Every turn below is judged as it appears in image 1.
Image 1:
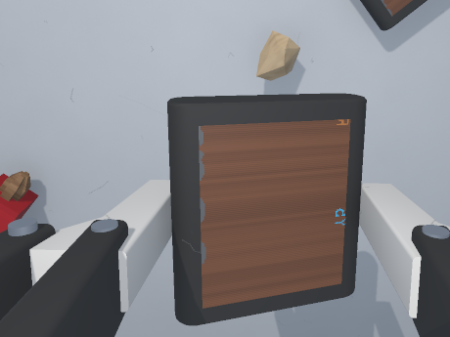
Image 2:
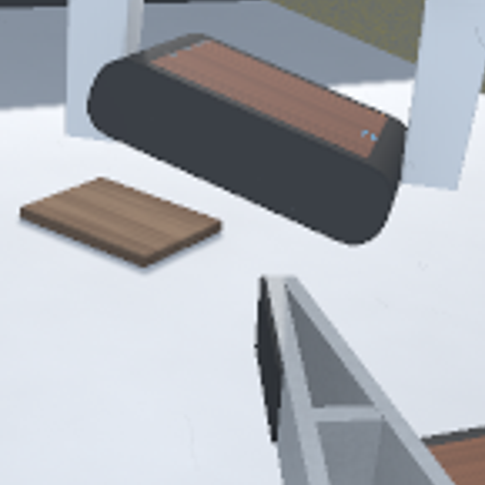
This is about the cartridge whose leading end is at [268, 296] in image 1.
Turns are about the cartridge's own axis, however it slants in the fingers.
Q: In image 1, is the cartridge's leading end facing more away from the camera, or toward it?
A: Away
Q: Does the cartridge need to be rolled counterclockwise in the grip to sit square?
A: No
